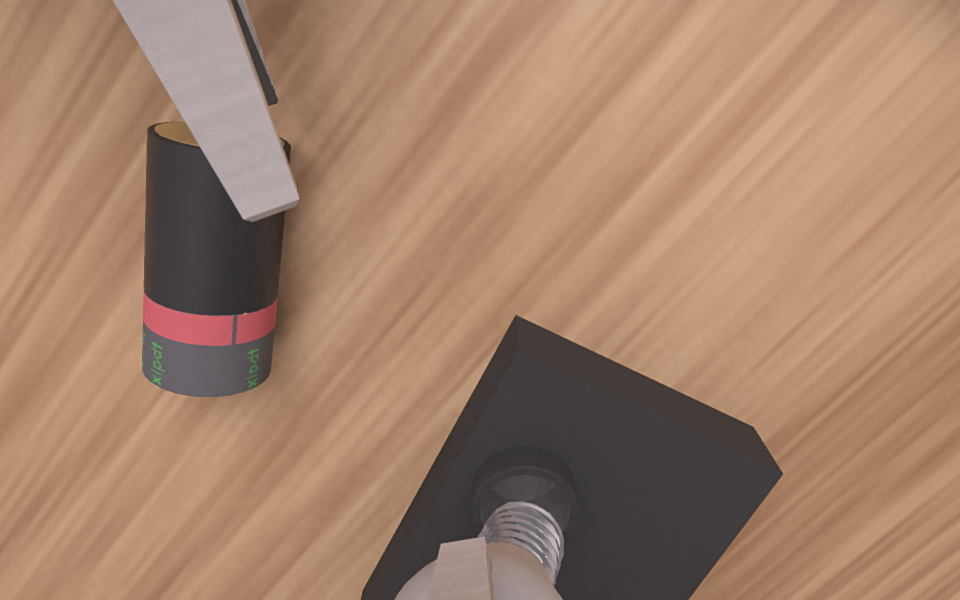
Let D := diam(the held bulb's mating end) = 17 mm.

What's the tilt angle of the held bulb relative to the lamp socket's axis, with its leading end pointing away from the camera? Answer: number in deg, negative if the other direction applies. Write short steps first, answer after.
Leading end at (524, 537)
10 mm back along its center line: (514, 563)
If it were straight, that would be at (526, 571)
The difference has a component of 6.3 px nearer to the camera
At about 4.24 px/mm, that's 6.3 / 4.24 = 1.5 mm
Its back end leans asin(1.5 / 10) = 9° that way, so its leading end points further from the camera
So: +9
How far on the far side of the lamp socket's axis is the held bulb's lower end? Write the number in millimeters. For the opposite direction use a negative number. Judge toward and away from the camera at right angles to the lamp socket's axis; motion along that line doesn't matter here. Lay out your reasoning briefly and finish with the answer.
Leading end at (524, 537), lamp socket at (525, 513)
Gap along the axis ≈ 3.5 mm
Pushed straight in, it lands at (524, 526)
Its miss has a component of 13.2 px further from the camera
Scale that way ≈ 4.02 px/mm
Offset = 13.2 / 4.02 = 3.3 mm
So: +3.3
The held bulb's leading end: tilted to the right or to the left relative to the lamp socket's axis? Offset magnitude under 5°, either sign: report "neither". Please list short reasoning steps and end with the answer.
Leading end at (524, 537)
10 mm back along its center line: (514, 563)
If it were straight, that would be at (526, 571)
The difference has a component of 12.1 px to the left
At about 5.23 px/mm, that's 12.1 / 5.23 = 2.3 mm
Its back end leans asin(2.3 / 10) = 13° that way, so its leading end points to the right
So: Right
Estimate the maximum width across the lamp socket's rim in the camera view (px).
89 px
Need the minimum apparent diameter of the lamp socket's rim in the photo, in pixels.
74 px
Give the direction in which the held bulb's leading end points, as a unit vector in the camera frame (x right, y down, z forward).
[0.26, -0.22, 0.94]
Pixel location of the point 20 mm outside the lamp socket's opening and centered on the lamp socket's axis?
(529, 580)
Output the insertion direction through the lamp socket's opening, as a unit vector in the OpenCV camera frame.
[0.02, -0.35, 0.94]
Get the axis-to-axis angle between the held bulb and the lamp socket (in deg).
16°
